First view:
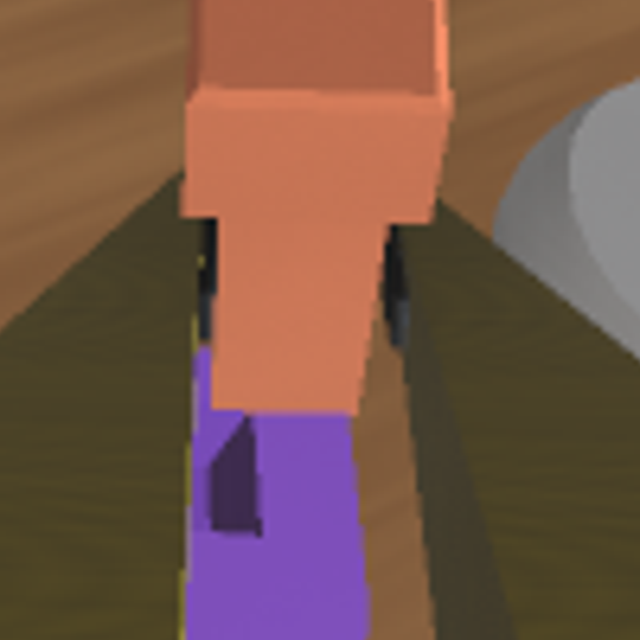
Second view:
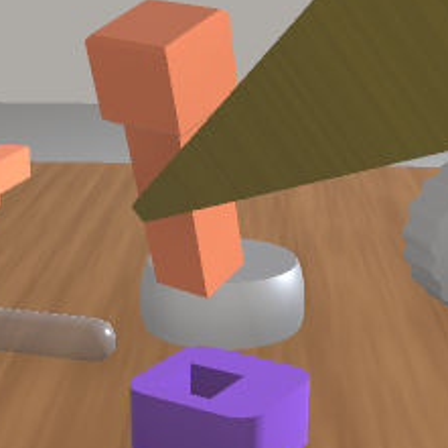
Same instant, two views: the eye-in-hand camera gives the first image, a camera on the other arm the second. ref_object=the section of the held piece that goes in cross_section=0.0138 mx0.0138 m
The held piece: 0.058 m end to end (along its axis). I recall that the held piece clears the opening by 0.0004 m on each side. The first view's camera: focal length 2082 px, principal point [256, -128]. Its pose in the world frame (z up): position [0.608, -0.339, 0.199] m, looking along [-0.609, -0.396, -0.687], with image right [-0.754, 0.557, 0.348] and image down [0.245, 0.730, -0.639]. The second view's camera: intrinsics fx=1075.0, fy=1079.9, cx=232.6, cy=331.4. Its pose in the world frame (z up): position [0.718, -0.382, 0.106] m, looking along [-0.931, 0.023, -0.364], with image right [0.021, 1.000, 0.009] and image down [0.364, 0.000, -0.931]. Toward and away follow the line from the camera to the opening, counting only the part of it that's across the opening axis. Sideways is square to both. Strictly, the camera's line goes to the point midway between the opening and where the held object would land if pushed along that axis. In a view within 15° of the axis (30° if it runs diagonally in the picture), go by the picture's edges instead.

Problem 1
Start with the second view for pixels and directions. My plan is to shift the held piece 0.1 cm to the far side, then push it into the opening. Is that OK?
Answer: No. That move goes the wrong way. Swing the held piece's upper end 8 degrees right and 17 degrees to the far side, pivoting on its tip. Roll it 4 degrees counterclockwise, as seen from its upper end. Shift the held piece 0.1 cm to the near side. Then push it straight in.
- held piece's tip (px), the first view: [284, 346]
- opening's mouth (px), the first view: [192, 463]
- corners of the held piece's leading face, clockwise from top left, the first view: [215, 280], [354, 284], [356, 415], [210, 411]
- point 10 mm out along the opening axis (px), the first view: [224, 420]
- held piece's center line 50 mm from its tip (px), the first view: [313, 52]
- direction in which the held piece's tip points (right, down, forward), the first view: [-0.03, 0.64, 0.77]
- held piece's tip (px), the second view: [200, 273]
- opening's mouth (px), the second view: [200, 380]
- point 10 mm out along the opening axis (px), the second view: [200, 339]
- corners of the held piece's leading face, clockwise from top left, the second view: [156, 283], [193, 250], [244, 264], [207, 299]
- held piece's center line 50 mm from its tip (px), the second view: [162, 59]
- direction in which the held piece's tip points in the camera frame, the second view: [0.13, 0.78, 0.62]
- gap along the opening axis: 2.5 cm
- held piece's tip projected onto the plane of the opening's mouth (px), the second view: [200, 378]
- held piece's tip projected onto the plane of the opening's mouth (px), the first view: [199, 461]

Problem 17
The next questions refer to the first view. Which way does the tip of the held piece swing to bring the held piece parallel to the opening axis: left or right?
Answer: left

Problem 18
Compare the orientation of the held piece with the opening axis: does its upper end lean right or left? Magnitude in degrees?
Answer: left, 14 degrees
